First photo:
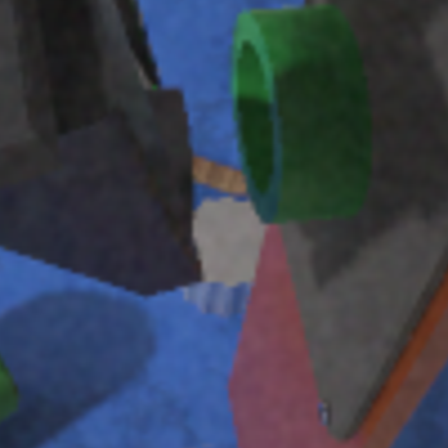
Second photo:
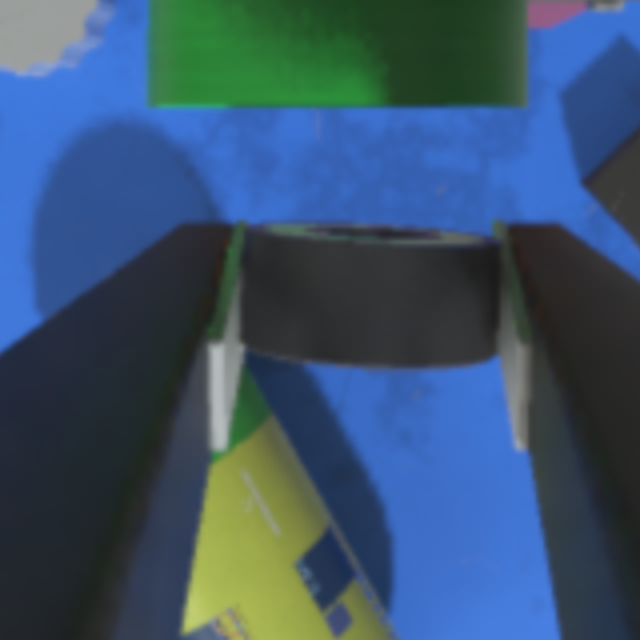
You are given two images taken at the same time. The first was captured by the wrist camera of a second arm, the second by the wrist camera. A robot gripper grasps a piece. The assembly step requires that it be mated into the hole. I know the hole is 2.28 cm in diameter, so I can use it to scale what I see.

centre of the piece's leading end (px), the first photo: x=183, y=161
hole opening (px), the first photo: x=254, y=117
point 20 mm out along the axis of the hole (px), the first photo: x=117, y=132
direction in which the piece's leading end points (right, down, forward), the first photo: [1.00, -0.08, 0.01]
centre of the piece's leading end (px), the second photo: x=373, y=233
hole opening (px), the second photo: x=338, y=107
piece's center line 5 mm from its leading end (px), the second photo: x=370, y=292
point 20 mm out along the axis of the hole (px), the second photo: x=337, y=353
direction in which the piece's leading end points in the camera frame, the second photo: [0.05, -0.99, 0.10]
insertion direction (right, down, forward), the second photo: [0.00, -0.99, 0.10]
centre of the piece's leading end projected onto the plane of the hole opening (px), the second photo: x=373, y=107
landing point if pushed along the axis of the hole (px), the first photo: x=254, y=154

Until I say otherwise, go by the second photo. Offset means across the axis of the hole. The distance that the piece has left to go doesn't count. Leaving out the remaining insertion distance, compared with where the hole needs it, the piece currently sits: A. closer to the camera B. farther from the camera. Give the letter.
B

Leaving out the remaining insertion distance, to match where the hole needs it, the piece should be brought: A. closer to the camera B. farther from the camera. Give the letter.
A

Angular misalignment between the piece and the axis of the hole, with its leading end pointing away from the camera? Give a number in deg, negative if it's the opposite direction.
0

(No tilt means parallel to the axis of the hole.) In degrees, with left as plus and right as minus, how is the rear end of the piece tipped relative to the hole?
+3°

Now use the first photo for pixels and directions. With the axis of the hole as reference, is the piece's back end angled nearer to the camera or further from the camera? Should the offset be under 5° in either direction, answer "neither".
neither

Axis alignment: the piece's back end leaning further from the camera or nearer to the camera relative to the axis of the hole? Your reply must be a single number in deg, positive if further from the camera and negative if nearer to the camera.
2
